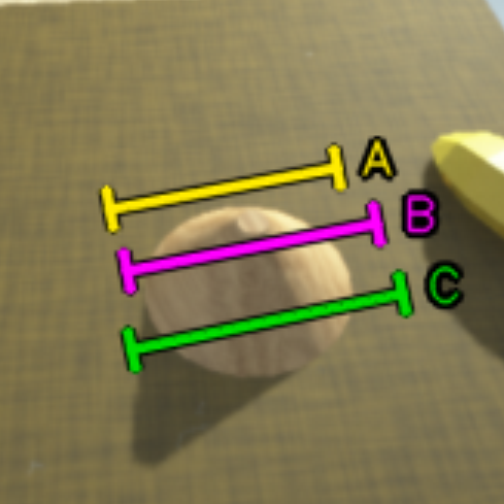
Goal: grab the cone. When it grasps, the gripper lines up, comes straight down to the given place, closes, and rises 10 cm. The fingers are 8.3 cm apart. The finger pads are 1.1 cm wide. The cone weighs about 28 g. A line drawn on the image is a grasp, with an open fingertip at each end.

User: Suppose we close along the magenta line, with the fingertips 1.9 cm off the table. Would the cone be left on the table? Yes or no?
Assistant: Yes
